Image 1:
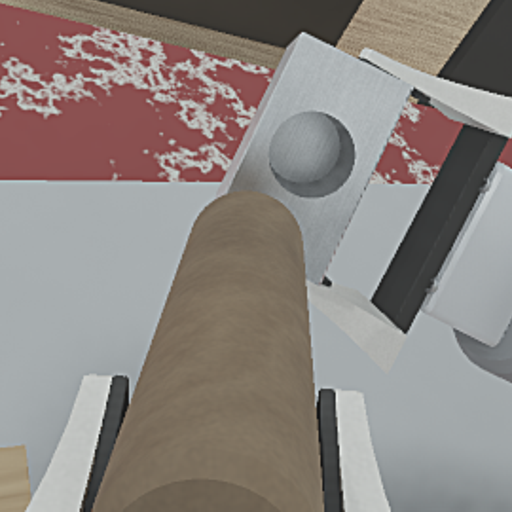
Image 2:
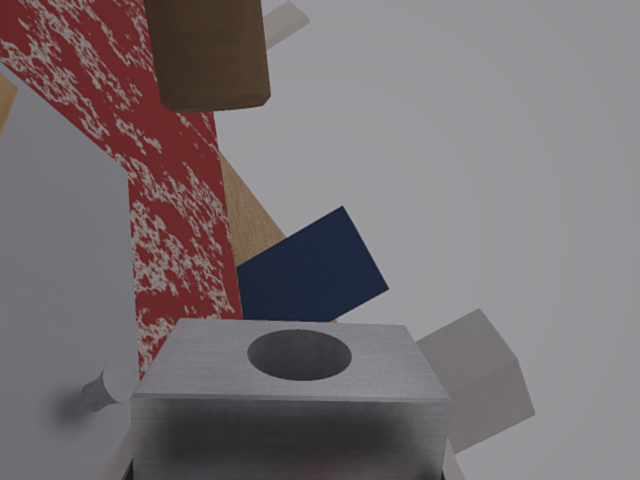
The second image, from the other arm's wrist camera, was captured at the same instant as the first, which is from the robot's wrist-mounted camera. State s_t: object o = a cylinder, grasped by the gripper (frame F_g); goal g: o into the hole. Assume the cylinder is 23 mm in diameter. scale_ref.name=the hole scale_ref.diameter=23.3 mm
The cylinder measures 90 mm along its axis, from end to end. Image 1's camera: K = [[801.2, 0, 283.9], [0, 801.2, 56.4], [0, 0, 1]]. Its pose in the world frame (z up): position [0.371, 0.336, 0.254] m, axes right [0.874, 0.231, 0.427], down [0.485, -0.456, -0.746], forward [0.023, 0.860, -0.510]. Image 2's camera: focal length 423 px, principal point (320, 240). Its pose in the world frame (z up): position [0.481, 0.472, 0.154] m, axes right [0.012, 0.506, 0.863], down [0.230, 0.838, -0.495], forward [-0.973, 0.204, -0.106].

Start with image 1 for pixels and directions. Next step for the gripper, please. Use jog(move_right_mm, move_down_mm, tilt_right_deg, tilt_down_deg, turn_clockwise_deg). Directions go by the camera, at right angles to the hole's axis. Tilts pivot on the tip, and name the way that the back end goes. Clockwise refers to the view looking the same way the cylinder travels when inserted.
jog(17.6, -13.7, 3, -8, 0)
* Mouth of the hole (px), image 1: (312, 154)
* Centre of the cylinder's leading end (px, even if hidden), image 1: (246, 243)
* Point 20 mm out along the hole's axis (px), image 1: (318, 161)
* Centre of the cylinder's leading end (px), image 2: (218, 108)
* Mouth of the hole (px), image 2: (299, 352)
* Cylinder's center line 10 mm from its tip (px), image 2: (211, 58)
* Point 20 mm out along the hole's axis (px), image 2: (304, 266)
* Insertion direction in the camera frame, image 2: [-0.06, 0.97, 0.23]
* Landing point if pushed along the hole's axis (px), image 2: (216, 330)
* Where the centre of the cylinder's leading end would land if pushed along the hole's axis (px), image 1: (246, 206)
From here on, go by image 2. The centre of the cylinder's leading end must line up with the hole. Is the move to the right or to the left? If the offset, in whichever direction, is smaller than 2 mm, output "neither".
Right
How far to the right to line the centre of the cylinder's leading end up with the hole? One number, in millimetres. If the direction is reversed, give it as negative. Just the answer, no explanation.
19.3
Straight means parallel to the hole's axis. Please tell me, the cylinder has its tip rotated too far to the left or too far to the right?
Too far to the right.
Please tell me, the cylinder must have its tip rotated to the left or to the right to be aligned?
To the left.
